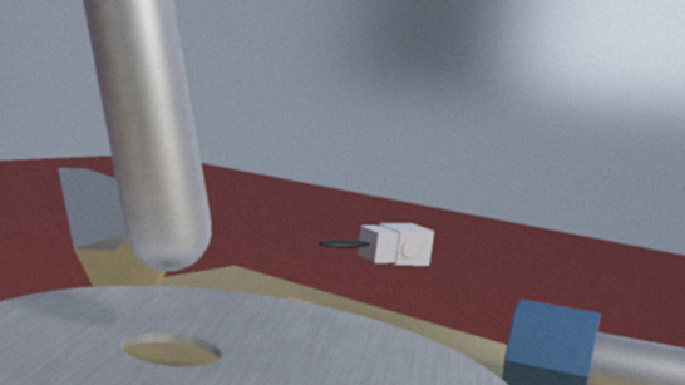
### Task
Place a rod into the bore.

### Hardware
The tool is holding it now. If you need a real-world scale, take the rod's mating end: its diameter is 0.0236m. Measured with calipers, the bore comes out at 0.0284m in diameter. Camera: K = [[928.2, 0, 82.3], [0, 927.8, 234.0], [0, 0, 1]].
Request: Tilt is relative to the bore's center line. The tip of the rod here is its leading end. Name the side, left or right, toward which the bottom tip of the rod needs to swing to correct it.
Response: left

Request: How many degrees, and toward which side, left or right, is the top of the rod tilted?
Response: 15 degrees, left

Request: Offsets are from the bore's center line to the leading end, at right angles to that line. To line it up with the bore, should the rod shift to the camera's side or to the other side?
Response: the camera's side

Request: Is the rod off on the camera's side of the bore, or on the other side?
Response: the other side

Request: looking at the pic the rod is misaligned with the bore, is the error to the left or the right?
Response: to the left

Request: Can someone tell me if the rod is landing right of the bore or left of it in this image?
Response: It's landing left of it.
